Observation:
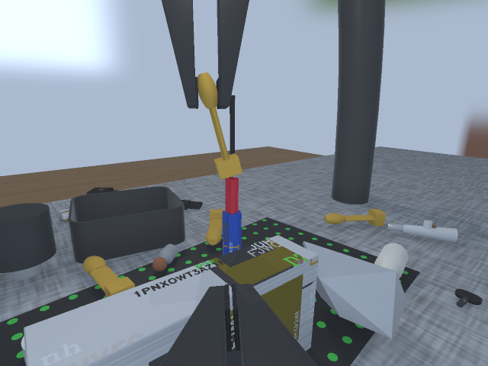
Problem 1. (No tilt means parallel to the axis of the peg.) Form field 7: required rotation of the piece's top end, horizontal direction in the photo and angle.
Right, 15°
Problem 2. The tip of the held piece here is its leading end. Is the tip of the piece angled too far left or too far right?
Too far right
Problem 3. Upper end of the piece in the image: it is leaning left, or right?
left
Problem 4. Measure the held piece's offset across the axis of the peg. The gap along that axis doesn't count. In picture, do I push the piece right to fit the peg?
Yes
